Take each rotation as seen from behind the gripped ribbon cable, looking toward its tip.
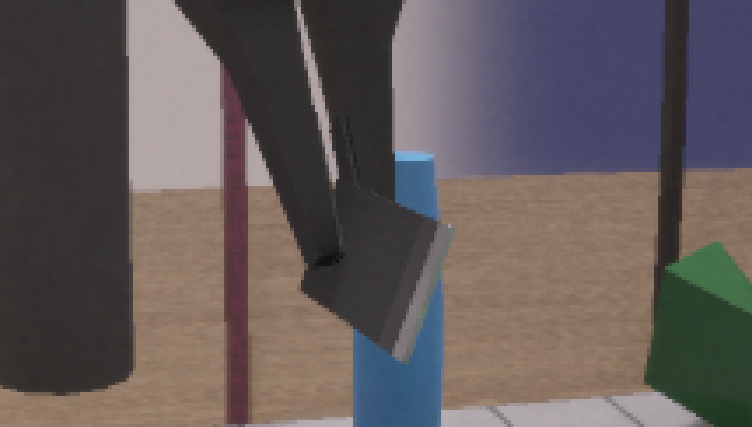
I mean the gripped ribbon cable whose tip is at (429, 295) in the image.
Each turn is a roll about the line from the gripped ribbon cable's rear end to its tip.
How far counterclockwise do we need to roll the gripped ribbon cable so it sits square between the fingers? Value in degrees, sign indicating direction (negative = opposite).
-18
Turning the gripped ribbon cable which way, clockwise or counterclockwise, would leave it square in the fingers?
clockwise
